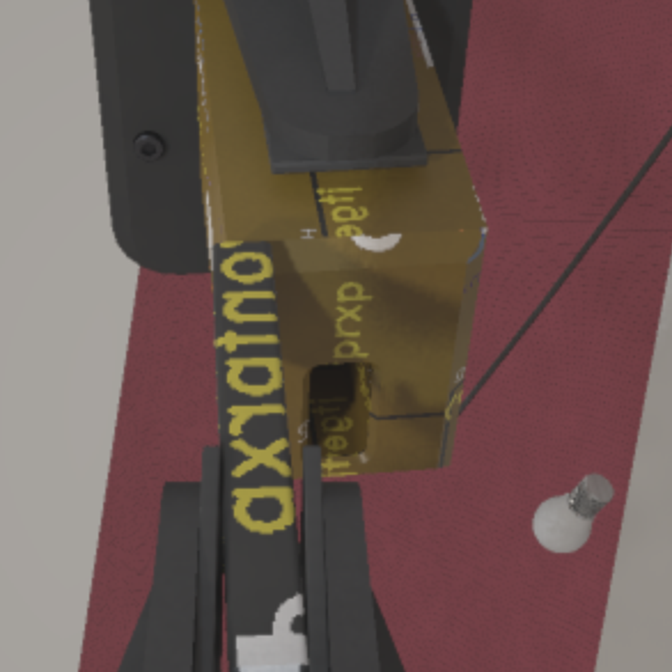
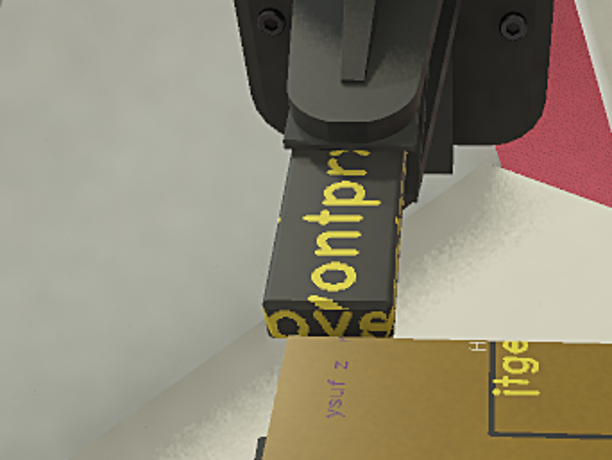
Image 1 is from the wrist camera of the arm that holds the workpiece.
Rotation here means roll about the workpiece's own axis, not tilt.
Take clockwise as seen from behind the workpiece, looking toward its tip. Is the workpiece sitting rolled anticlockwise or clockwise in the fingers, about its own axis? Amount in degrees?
0°
